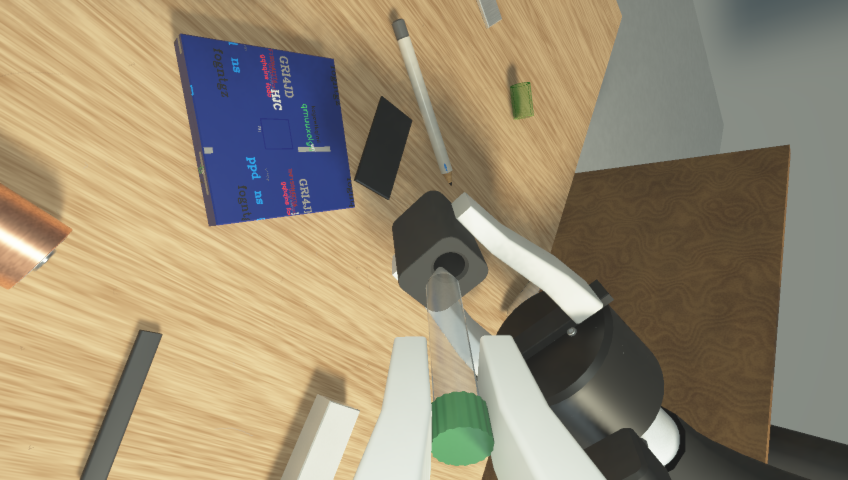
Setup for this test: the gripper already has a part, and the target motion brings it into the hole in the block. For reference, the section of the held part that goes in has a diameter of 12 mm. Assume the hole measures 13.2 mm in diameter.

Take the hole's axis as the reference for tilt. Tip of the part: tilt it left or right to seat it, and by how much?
Left by 5°
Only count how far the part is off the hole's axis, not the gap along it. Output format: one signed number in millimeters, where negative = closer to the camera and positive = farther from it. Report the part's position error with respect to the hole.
-8
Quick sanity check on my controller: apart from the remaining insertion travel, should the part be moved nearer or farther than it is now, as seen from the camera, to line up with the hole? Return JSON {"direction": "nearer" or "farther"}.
{"direction": "farther"}
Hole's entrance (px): (449, 267)
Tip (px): (440, 270)
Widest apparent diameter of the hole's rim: 32 px
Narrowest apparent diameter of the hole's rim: 26 px
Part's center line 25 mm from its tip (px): (445, 313)
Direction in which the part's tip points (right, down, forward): [-0.02, -0.52, 0.85]
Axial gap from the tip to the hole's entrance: 11 mm
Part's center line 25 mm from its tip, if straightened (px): (452, 312)
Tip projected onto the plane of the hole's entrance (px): (436, 255)
